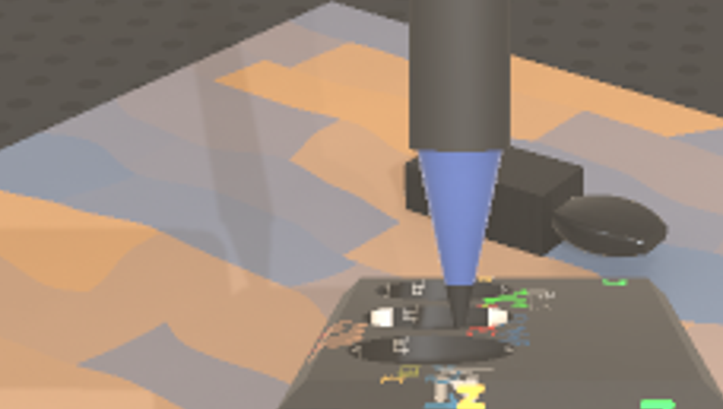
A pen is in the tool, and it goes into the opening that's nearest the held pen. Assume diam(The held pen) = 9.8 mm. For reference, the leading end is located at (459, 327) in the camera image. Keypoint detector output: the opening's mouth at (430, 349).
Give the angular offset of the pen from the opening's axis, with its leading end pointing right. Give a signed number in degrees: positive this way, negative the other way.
0
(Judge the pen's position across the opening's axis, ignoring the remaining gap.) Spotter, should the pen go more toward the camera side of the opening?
Yes
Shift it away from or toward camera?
Toward
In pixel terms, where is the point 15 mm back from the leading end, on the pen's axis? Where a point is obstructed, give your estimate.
(459, 176)
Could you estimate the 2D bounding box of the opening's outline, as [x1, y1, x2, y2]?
[345, 335, 515, 364]
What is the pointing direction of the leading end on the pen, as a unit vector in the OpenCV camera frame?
[0.00, 0.99, 0.14]
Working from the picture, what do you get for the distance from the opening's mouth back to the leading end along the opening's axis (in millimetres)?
1.5
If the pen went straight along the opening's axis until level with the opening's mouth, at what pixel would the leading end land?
(459, 342)
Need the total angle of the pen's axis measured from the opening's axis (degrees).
1
